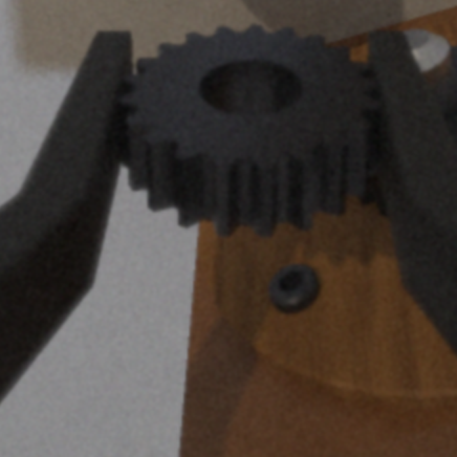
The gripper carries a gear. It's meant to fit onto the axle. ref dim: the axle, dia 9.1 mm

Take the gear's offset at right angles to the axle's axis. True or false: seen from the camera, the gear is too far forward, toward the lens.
True
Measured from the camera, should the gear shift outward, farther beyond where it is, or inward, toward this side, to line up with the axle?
Outward
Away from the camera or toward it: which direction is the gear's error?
Toward the camera.
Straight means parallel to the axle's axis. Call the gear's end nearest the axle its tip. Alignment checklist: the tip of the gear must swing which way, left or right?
right
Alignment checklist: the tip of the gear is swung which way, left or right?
left
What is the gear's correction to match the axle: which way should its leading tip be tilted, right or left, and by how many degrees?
Right, 18 degrees
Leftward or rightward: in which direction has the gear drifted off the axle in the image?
Leftward
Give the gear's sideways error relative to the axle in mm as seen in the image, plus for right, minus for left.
-22.2 mm
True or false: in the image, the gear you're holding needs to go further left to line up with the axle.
False
